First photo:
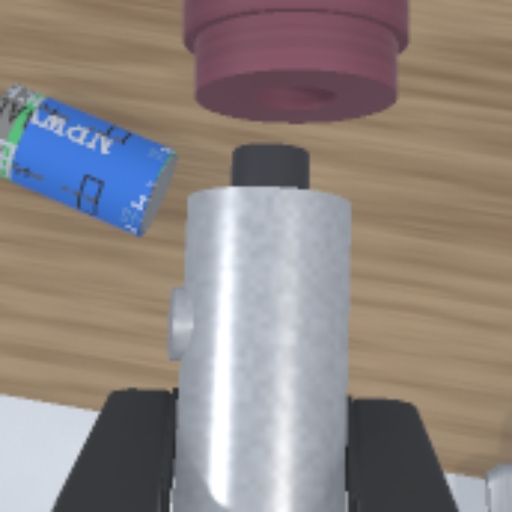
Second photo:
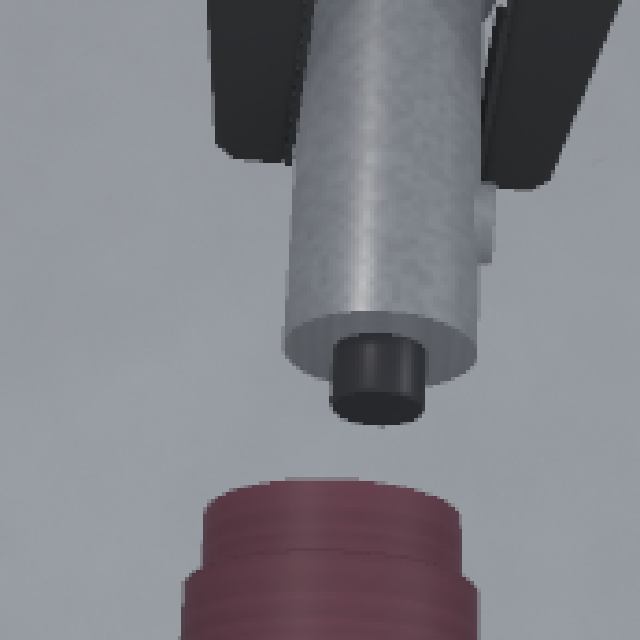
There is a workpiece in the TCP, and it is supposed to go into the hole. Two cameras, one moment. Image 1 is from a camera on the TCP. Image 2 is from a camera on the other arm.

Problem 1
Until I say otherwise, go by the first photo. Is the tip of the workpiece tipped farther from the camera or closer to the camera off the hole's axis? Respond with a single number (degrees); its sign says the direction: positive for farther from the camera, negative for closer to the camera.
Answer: -2

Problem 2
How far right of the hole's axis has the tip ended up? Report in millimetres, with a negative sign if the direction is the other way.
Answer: -2.7

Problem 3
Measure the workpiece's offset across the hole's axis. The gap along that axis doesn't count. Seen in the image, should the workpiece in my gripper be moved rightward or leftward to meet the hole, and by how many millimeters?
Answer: Rightward, 2.7 mm

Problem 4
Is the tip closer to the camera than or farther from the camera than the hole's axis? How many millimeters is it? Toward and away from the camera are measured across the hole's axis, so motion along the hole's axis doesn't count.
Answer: Closer, 7.3 mm

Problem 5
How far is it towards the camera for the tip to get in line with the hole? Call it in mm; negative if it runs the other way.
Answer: -7.3

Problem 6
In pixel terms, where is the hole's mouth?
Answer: (295, 98)

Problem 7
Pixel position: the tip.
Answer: (271, 151)

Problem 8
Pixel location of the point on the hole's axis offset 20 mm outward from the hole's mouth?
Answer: (295, 271)

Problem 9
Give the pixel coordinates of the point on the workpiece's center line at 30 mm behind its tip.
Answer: (261, 434)

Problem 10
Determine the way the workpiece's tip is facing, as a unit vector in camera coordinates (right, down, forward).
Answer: [0.04, -0.96, 0.28]

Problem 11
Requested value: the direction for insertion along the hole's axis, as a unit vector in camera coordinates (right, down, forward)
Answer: [0.01, -0.95, 0.31]

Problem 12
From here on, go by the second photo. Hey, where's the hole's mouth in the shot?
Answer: (332, 518)

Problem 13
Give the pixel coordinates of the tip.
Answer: (377, 409)

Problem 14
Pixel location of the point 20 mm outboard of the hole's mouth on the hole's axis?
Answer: (337, 314)

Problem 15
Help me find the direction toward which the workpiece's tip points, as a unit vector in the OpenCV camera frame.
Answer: [-0.06, 0.88, -0.47]

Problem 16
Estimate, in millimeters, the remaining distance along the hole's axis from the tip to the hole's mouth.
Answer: 8.1 mm

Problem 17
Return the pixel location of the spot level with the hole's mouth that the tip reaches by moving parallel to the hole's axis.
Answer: (376, 496)

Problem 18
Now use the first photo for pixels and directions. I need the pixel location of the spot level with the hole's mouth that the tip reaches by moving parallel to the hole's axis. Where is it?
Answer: (271, 80)

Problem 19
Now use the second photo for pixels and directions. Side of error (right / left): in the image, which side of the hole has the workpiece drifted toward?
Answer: Right
